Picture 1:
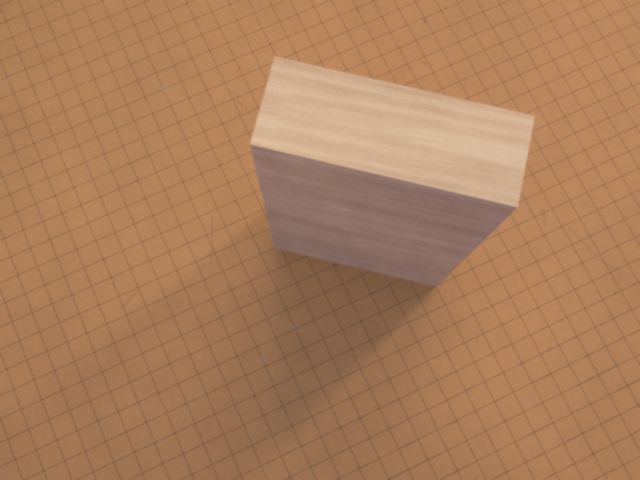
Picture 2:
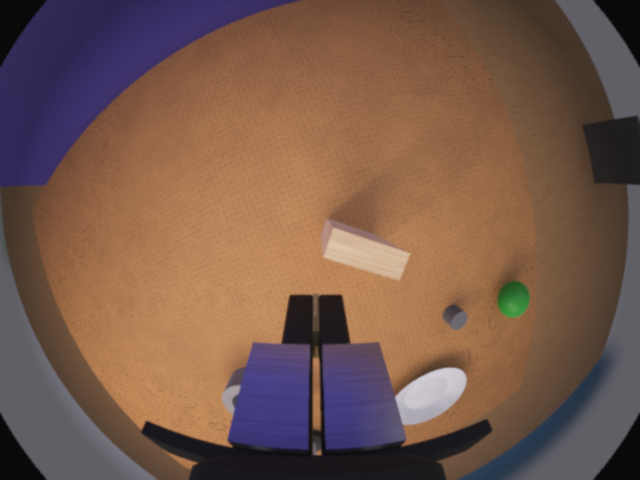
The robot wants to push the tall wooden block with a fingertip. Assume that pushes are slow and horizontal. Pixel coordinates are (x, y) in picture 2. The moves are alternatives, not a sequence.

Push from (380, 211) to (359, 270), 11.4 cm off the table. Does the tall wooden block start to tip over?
Yes

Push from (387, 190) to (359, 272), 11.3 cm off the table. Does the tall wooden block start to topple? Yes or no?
Yes
